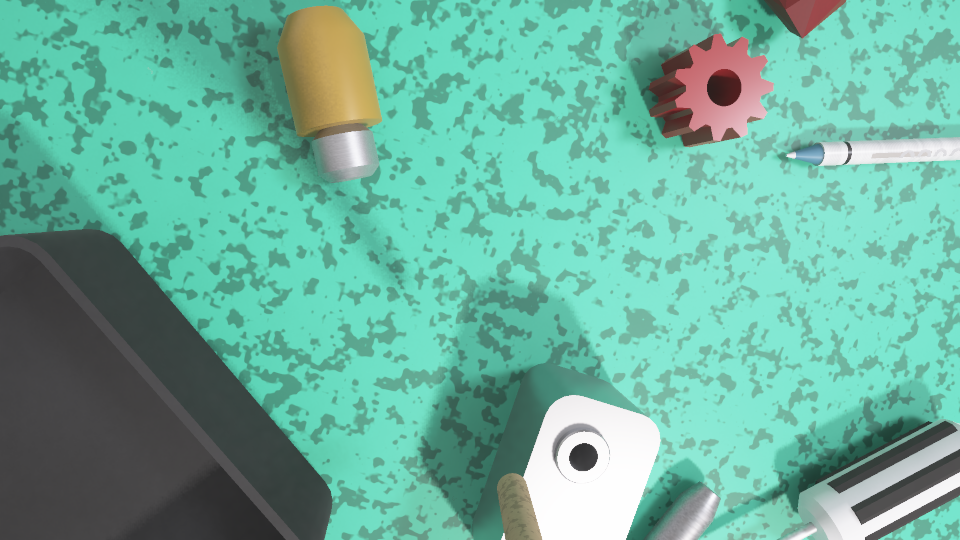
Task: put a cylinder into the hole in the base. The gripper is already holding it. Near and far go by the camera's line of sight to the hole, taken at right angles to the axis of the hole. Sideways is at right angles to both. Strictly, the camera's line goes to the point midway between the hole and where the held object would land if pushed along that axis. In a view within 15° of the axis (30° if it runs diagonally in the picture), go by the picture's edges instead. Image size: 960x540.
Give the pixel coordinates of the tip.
(512, 488)
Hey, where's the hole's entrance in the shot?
(583, 457)
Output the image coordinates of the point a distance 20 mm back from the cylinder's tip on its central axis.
(521, 527)
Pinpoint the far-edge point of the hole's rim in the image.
(590, 469)
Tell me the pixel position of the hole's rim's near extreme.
(577, 444)
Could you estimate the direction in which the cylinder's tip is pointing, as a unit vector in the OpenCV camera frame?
[-0.04, -0.06, 1.00]
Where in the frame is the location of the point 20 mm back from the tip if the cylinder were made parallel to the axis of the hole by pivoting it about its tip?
(528, 532)
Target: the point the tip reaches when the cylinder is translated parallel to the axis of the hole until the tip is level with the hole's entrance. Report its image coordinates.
(501, 459)
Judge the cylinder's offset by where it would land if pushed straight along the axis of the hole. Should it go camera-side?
No.
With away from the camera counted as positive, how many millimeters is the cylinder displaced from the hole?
-10 mm
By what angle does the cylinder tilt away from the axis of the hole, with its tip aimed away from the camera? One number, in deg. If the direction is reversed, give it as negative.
5
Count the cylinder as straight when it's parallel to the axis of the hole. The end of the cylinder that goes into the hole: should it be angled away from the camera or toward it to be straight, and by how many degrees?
Toward the camera, 5°
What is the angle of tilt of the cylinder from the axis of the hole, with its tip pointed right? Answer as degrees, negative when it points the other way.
2
